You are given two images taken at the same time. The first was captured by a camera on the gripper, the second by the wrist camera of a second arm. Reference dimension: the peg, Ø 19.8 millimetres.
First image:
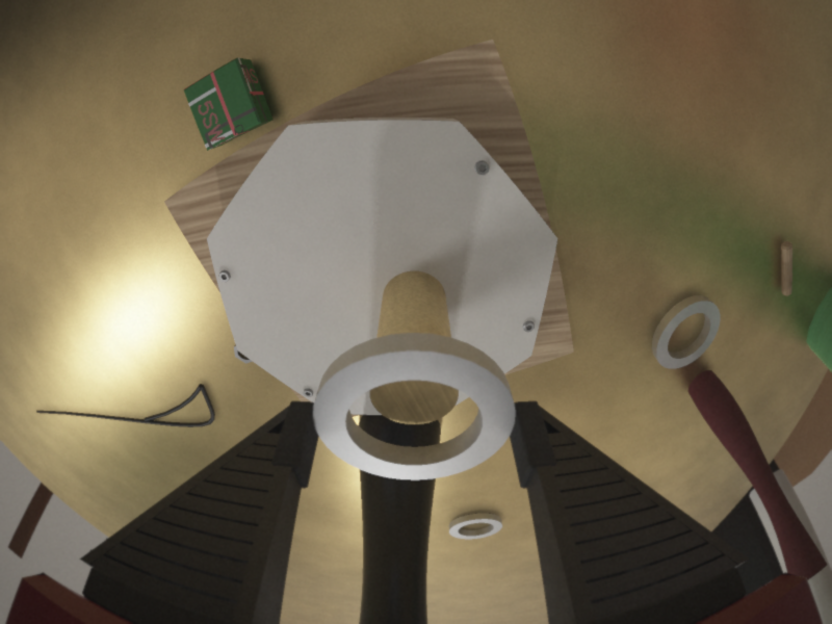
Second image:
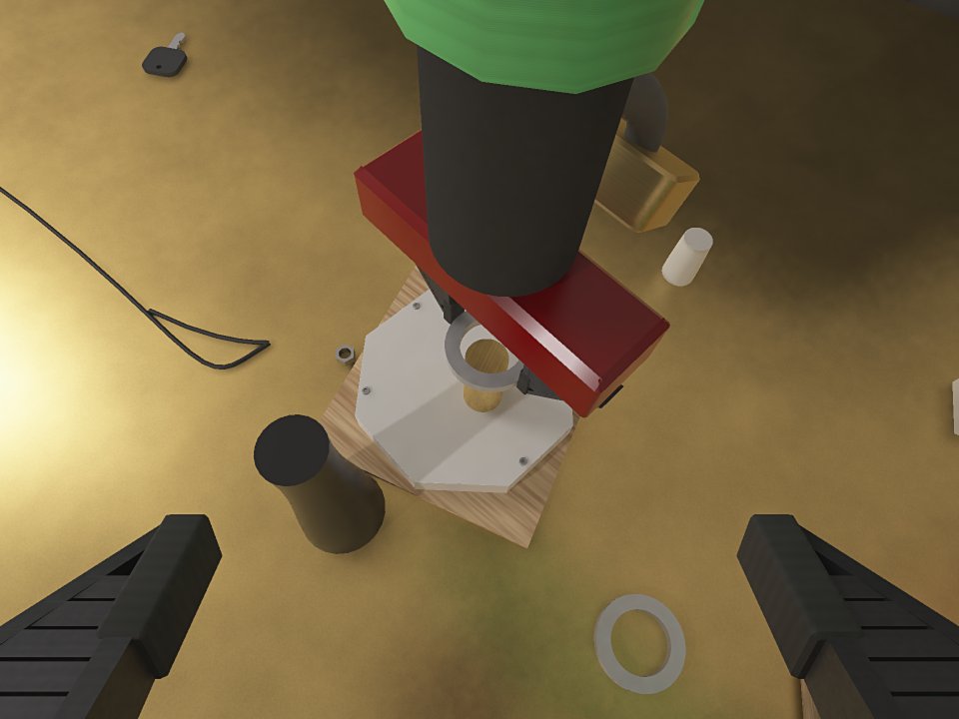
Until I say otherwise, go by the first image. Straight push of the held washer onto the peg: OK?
Yes. It's lined up and straight, so guide it straight on.
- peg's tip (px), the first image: [414, 396]
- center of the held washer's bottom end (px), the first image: [414, 409]
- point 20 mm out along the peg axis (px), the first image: [414, 473]
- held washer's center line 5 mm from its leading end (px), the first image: [414, 427]
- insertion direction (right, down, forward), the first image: [0.00, -0.54, 0.84]
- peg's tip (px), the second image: [487, 358]
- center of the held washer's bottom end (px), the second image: [490, 350]
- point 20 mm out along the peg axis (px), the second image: [489, 337]
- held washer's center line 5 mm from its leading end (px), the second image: [491, 345]
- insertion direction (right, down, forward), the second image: [-0.04, 0.44, 0.90]
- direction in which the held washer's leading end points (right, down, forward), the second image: [-0.04, 0.44, 0.90]
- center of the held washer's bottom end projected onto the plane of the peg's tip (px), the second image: [489, 355]
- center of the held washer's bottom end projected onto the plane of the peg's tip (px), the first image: [414, 390]

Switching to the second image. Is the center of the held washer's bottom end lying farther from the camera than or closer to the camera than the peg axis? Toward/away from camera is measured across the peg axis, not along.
farther
